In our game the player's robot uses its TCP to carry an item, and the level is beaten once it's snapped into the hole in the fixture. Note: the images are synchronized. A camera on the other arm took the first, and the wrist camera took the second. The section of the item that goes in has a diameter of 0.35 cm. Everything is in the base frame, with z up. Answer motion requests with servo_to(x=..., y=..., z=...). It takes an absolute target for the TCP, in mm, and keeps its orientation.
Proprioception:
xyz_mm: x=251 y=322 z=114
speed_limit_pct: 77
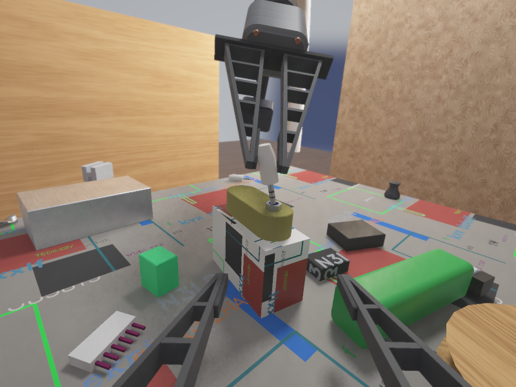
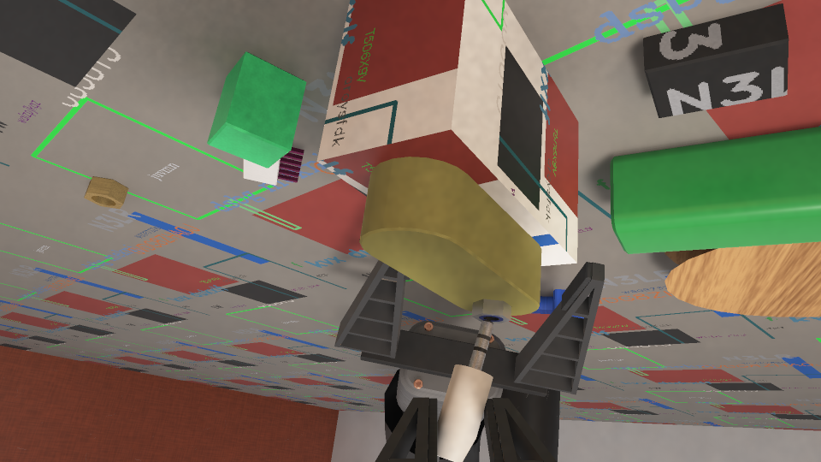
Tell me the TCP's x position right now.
251 mm
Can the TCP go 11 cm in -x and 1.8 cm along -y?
servo_to(x=141, y=304, z=114)
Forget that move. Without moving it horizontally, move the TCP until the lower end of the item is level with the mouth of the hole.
servo_to(x=251, y=322, z=114)
